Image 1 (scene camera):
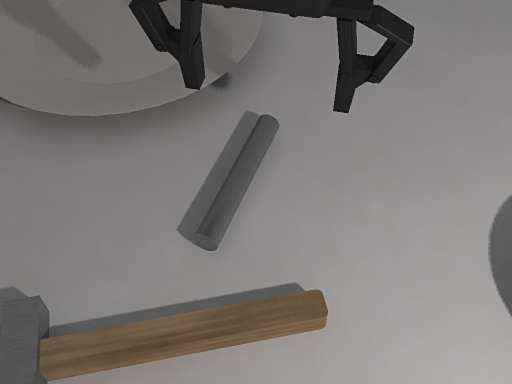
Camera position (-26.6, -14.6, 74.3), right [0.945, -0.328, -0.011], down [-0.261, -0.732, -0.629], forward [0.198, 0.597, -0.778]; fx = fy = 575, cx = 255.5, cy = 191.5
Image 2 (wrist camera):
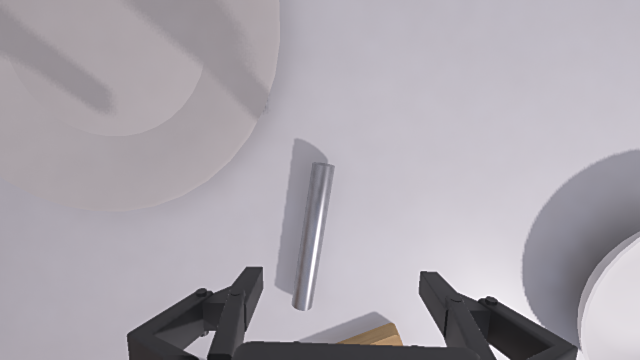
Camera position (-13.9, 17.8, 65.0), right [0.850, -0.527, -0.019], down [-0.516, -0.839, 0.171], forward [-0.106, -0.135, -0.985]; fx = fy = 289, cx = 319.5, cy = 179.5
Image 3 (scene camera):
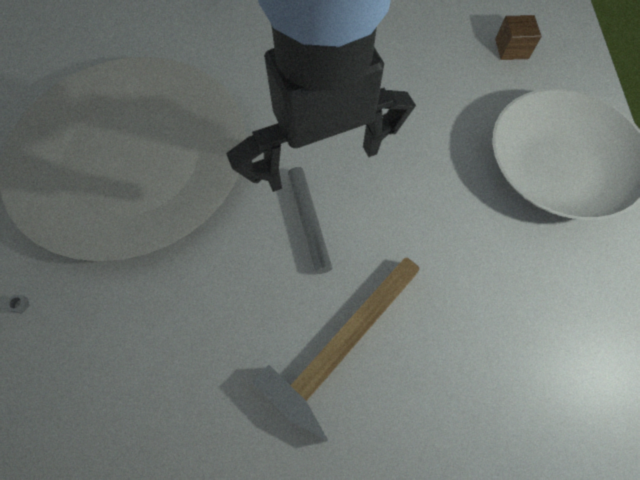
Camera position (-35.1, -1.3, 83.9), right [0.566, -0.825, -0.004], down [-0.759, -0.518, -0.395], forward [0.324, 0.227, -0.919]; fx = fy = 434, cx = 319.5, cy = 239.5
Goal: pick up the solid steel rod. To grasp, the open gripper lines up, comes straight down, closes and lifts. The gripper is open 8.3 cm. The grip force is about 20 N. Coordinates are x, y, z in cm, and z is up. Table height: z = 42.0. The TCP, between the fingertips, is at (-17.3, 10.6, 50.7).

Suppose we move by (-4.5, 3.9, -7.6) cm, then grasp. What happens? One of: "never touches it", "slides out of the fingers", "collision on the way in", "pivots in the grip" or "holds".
collision on the way in

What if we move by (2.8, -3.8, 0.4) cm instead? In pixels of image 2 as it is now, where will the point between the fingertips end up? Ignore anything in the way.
(424, 315)

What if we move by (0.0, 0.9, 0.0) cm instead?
(331, 266)
